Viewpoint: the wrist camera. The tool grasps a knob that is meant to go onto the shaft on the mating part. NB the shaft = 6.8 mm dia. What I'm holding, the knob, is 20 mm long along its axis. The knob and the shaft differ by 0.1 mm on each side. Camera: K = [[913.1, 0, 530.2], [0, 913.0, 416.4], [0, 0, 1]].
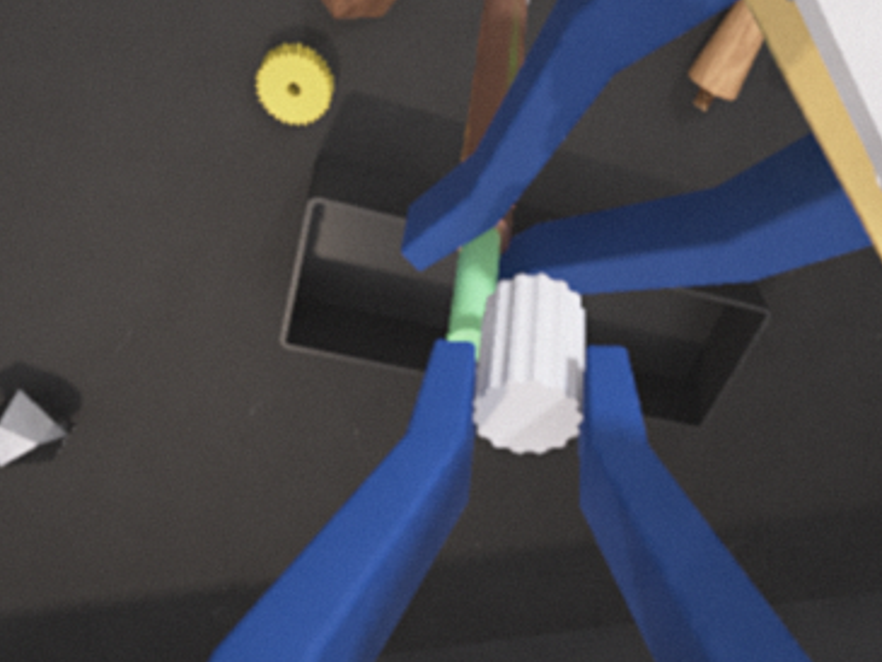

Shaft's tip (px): (469, 345)
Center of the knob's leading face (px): (533, 312)
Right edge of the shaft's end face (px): (491, 347)
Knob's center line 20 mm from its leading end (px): (527, 415)
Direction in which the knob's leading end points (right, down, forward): [0.04, -0.75, 0.66]
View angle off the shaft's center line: 43.4°
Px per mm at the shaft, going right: 6.4
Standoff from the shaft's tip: 2.0 mm
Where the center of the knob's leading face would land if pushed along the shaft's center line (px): (533, 303)
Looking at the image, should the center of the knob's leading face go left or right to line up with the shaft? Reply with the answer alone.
Left
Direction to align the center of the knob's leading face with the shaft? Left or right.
Left
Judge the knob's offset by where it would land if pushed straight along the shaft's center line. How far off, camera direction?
9.5 mm too close to the camera.
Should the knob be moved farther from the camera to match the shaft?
Yes
